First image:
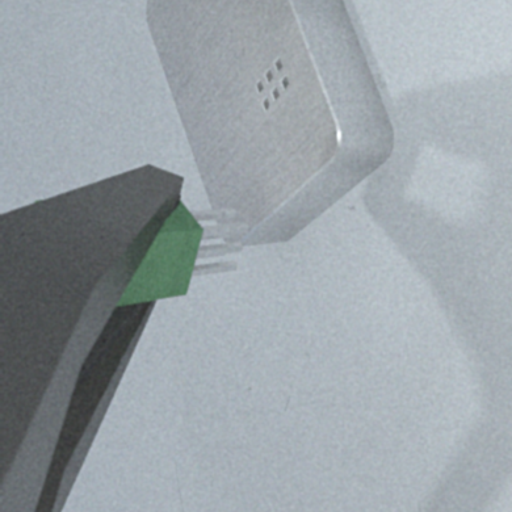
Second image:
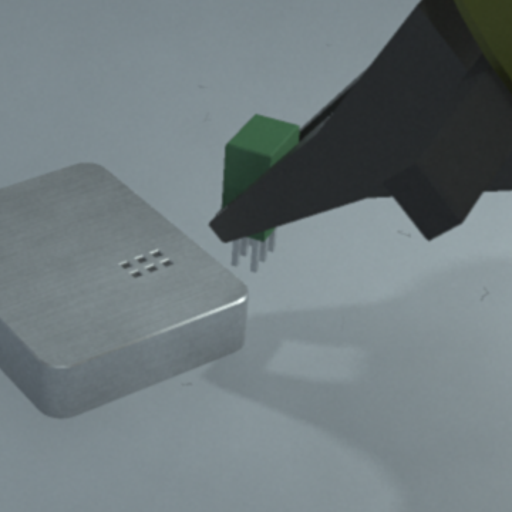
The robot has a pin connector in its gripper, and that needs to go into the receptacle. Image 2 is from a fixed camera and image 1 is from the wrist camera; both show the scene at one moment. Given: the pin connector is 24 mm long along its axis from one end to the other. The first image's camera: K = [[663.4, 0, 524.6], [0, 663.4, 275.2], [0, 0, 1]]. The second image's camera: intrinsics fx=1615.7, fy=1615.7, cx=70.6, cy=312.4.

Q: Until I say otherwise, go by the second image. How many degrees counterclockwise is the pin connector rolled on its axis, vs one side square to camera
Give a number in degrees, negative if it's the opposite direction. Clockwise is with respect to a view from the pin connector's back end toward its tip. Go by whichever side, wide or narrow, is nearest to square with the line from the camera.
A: -22.1
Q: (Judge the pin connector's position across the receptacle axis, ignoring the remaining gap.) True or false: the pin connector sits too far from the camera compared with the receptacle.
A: False
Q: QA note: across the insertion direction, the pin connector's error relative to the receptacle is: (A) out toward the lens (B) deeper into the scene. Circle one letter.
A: A
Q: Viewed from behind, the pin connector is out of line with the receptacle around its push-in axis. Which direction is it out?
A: Counterclockwise
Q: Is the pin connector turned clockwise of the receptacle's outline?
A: No.
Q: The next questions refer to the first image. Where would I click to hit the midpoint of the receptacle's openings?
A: [271, 84]
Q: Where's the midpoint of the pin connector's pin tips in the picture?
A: [234, 239]
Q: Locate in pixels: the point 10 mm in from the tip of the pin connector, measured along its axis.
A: [164, 246]
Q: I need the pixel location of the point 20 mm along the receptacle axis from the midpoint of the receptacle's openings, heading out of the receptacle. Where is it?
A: [152, 73]
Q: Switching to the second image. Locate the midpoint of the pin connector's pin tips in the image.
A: [253, 257]
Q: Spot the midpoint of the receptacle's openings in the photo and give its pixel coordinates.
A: [146, 263]
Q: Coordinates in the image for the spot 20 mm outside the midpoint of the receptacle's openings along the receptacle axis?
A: [149, 172]
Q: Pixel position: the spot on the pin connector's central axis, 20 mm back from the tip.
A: [261, 156]
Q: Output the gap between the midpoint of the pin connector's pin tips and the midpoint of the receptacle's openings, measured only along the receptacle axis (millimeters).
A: 17.5 mm
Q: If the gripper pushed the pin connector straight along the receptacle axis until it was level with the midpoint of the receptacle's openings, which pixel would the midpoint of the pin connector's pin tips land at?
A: [247, 338]
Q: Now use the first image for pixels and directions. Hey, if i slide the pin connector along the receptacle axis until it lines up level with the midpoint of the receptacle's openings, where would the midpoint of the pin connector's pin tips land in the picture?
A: [333, 229]
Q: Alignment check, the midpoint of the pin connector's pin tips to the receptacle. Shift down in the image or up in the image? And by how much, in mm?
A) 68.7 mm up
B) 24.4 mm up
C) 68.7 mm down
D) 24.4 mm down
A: B
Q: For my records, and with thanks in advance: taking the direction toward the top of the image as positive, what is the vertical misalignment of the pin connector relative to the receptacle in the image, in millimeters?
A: -24.4 mm
